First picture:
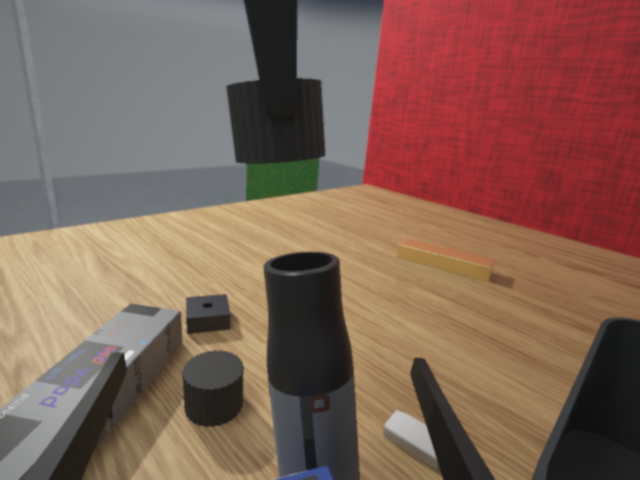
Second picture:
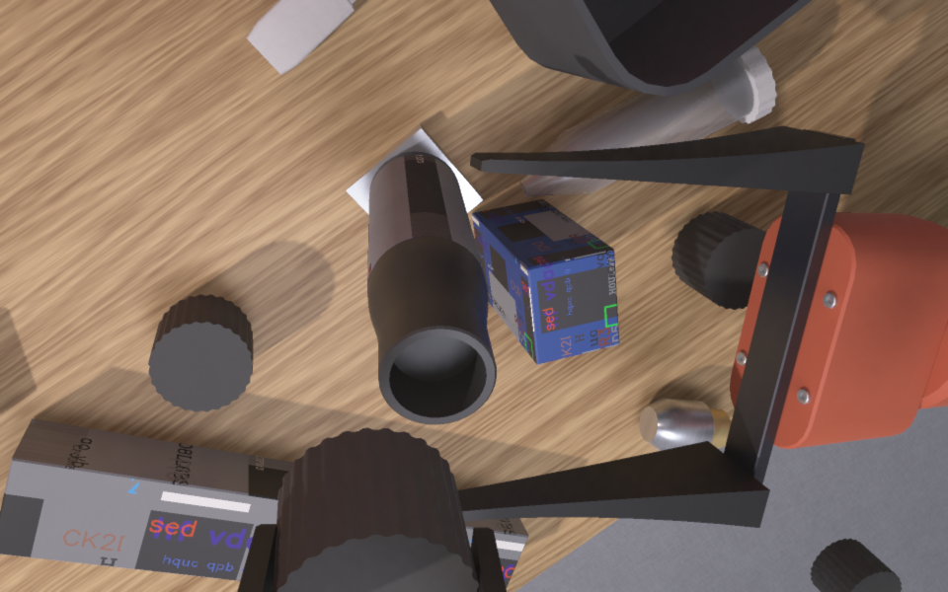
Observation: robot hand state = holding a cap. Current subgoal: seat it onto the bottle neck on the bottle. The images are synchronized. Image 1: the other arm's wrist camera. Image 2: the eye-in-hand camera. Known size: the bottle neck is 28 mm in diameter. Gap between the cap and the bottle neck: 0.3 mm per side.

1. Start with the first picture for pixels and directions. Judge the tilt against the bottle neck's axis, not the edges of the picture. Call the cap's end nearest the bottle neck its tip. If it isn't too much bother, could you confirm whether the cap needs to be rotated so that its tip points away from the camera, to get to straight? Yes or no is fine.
No

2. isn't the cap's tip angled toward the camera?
no

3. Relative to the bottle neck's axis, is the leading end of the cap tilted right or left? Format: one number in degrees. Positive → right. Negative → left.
0

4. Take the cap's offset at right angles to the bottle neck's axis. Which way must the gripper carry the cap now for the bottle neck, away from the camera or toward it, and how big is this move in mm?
Toward the camera, 15.7 mm.

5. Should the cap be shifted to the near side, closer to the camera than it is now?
Yes

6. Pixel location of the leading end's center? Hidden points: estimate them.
[281, 158]

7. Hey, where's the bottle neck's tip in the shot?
[301, 261]

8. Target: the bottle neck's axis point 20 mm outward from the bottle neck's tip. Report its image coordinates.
[296, 207]

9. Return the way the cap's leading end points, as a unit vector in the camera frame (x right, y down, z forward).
[0.06, 0.95, 0.30]

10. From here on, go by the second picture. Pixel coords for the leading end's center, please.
[368, 498]

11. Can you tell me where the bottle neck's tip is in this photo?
[438, 378]

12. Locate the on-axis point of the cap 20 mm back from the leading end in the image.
[375, 580]

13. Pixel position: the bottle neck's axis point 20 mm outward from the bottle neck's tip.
[444, 431]

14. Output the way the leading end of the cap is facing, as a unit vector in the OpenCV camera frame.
[-0.17, -0.47, 0.87]

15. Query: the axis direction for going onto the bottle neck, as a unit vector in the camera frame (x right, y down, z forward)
[-0.10, -0.47, 0.88]

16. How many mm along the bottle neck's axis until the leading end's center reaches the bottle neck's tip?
36.9 mm

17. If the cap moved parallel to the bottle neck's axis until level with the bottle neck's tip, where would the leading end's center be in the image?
[369, 388]

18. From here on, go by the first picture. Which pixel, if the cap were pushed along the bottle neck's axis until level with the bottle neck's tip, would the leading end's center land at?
[289, 251]
